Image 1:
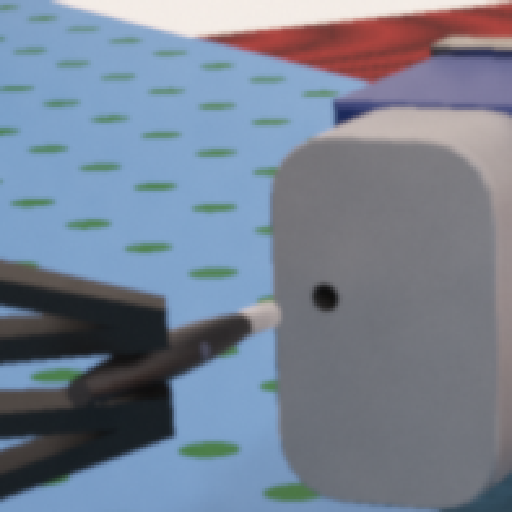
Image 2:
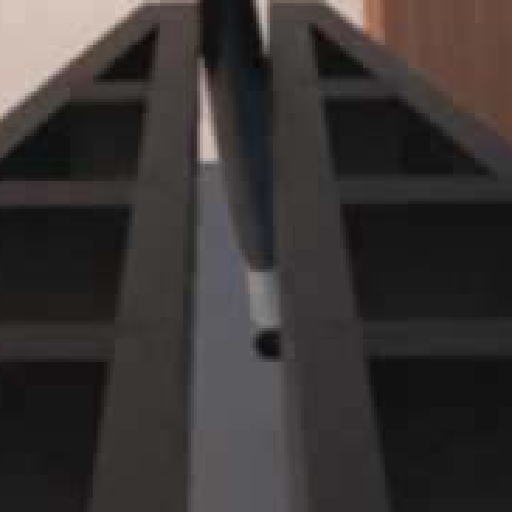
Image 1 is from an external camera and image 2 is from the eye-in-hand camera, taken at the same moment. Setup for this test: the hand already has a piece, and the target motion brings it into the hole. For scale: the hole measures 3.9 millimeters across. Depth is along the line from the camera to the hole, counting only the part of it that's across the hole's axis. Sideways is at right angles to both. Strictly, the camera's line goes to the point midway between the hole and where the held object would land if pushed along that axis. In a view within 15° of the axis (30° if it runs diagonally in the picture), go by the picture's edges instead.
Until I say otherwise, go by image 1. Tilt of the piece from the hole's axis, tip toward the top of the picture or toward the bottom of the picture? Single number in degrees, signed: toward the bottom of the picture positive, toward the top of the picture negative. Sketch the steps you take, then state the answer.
Tip at (268, 314)
50 mm back along its center line: (100, 383)
If it were straight, that would be at (102, 404)
The difference has a component of 19.2 px toward the top of the picture
At about 8.38 px/mm, that's 19.2 / 8.38 = 2.3 mm
Its back end leans asin(2.3 / 50) = 3° that way, so its tip points toward the bottom of the picture
=> 3
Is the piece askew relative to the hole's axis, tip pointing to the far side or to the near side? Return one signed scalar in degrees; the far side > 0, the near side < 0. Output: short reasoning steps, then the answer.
If it were straight, the piece would be seen about 27° from end-on
It's seen about 26° from end-on
Its back end leans 27 - 26 = 1° to the near side, so its tip points to the far side
=> 1
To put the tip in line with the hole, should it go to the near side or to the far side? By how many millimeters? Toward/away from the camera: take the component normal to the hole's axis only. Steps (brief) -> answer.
Image 1: tip at (268, 314), hole at (325, 297)
Image 2: tip at (270, 313), hole at (272, 344)
Let g be the gap along the axis, d the offset away from image 1's camera, and s the offset downward in image 1
s ≈ -1.7 mm
In image 1 it looks 7.7 mm out along the axis: 0.44 g + 0.9 d = 7.7
In image 2 it looks 3.0 mm out along the axis: 0.54 g - 0.74 d + 0.39 s = 3.0
Solving: g = 11.1 mm, d = 3.1 mm
=> 3.1 mm to the near side
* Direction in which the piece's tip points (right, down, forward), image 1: [0.39, -0.28, 0.87]
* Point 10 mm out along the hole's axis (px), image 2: (269, 288)
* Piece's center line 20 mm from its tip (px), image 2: (253, 190)
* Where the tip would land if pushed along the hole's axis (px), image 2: (273, 374)
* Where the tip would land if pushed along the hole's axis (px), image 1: (301, 296)
